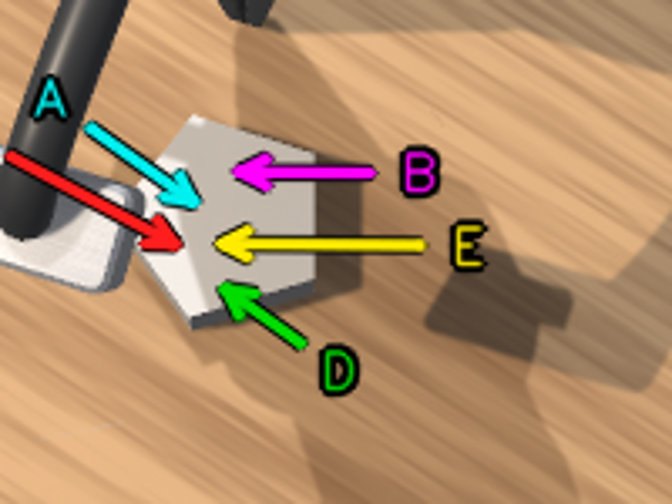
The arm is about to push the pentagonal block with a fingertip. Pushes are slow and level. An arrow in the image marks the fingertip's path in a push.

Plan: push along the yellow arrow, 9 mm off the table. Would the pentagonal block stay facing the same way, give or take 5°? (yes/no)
no
